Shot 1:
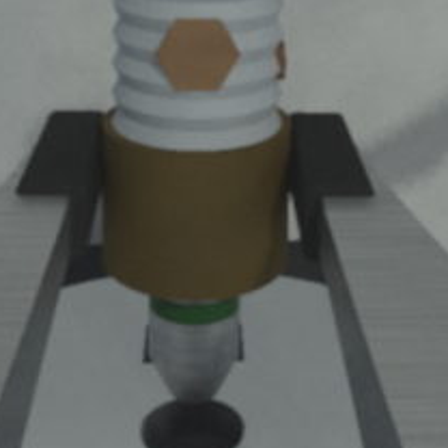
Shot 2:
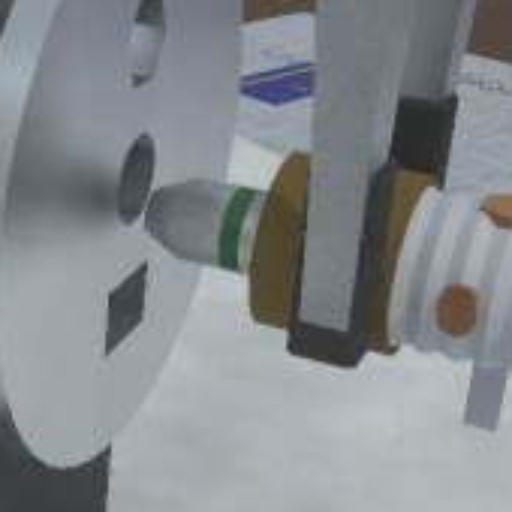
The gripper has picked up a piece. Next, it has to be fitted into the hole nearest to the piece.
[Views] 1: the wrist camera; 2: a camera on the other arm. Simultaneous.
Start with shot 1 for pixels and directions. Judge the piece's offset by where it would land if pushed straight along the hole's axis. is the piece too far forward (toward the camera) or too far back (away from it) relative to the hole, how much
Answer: too far back, 4 mm

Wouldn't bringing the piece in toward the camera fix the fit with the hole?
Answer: Yes

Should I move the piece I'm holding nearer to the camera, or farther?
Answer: I should move it nearer.

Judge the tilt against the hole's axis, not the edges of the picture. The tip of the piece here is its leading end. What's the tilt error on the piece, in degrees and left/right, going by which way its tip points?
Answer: 2° left

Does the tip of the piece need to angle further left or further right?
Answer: Further right

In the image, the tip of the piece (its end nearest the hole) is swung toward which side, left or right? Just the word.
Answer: left
